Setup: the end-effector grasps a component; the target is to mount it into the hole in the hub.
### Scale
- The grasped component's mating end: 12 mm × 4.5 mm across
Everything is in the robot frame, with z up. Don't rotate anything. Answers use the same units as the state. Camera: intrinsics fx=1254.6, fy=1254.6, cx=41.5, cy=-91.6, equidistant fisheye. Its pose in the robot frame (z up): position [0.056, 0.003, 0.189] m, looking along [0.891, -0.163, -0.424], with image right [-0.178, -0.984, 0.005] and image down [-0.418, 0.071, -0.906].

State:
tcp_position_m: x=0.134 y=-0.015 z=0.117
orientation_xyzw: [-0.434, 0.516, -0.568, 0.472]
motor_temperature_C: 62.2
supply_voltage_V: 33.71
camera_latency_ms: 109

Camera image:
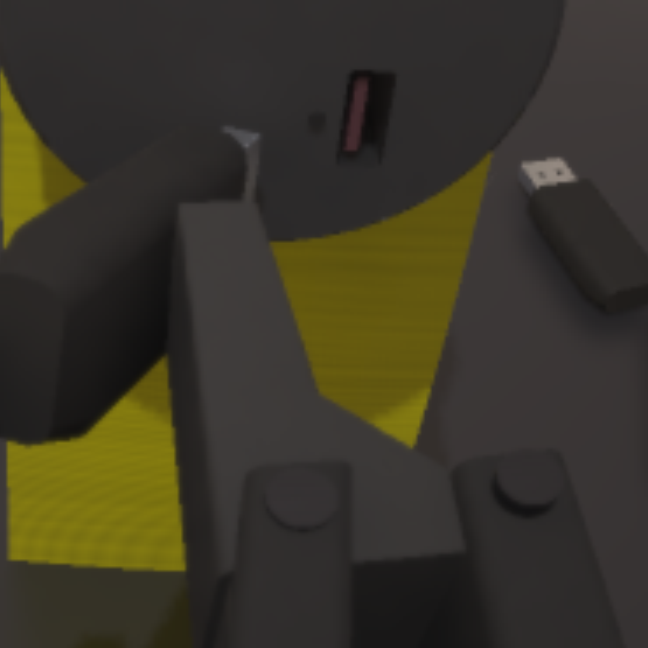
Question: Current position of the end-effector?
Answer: x=0.134 y=-0.015 z=0.117

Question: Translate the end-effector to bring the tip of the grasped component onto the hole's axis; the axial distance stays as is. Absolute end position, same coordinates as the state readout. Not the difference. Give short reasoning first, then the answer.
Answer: Now at x=0.134 y=-0.015 z=0.117
Move by x=-0.004 y=-0.013 z=0.006
x: 0.134 - 0.004 = 0.130
y: -0.015 - 0.013 = -0.028
z: 0.117 + 0.006 = 0.123
Answer: x=0.130 y=-0.028 z=0.123
